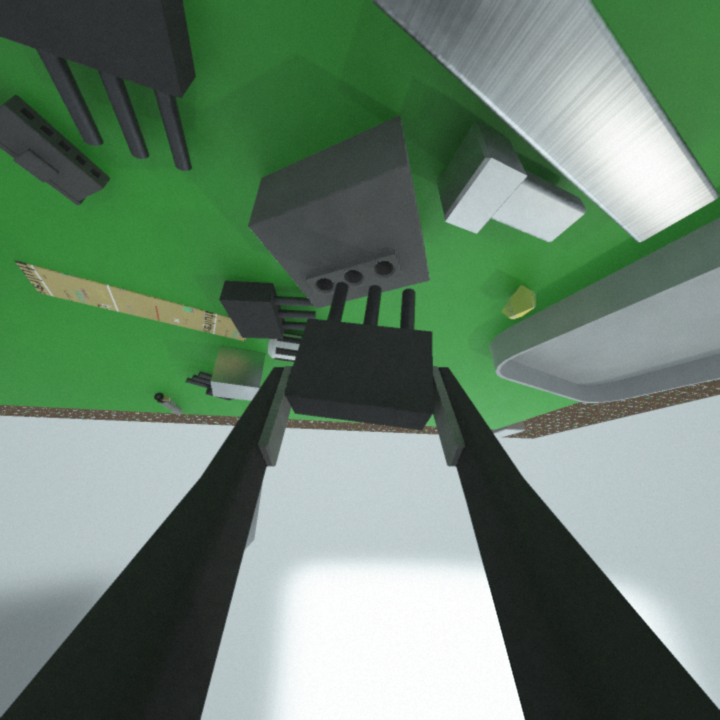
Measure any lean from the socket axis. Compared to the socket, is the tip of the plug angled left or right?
Right.
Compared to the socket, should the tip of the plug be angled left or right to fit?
Left.
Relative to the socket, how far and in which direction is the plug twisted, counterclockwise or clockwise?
It's twisted 20.5° clockwise.
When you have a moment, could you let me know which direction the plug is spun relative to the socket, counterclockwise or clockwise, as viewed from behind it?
Clockwise
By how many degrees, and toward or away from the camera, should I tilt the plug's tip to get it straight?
5.9 degrees, toward the camera.
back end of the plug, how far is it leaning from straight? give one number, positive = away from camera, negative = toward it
-5.9°
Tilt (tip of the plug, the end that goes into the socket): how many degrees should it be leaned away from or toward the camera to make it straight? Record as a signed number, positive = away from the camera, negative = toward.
-5.9°
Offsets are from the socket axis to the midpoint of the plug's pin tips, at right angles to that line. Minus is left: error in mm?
8.1 mm
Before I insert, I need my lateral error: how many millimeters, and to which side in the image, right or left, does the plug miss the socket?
8.1 mm, right
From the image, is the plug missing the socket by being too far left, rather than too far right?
No
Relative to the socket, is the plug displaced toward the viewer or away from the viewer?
Toward the viewer
